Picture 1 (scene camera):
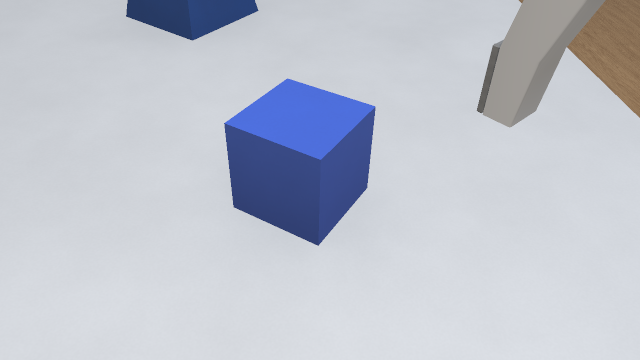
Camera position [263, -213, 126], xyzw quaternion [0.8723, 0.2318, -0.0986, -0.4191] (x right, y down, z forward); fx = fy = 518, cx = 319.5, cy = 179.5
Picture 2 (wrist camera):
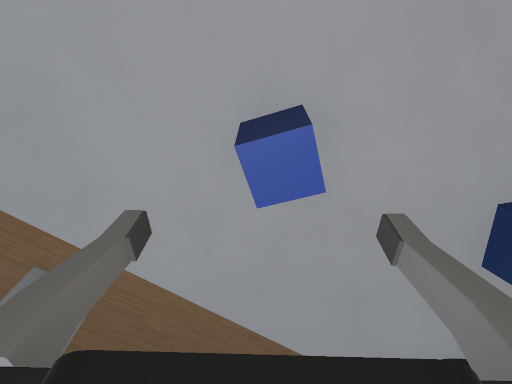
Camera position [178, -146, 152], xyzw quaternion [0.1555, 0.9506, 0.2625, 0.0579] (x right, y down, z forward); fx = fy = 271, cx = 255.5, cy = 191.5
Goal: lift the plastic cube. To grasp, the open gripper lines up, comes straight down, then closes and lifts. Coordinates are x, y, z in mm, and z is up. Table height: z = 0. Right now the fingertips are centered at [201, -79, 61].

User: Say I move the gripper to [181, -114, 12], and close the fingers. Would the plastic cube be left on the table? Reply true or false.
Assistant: true
